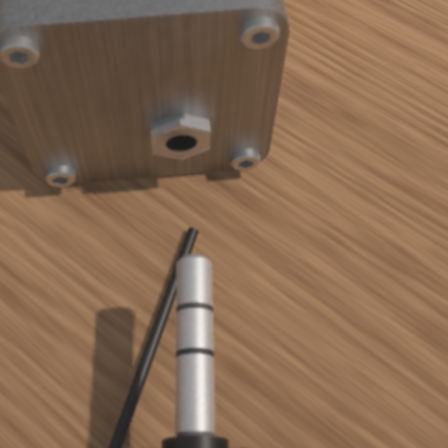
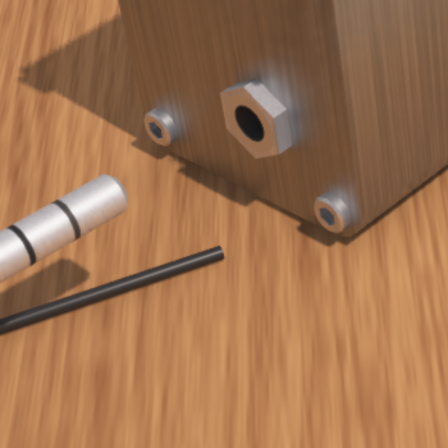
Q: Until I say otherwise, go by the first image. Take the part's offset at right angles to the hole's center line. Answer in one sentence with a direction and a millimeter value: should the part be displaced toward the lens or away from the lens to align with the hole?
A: It should be displaced 3.0 mm away from the lens.

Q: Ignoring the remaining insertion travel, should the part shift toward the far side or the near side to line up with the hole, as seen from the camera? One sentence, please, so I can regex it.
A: It should shift toward the far side.

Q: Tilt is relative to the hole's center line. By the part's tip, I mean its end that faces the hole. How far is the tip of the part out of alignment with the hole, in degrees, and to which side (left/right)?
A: 5 degrees, right
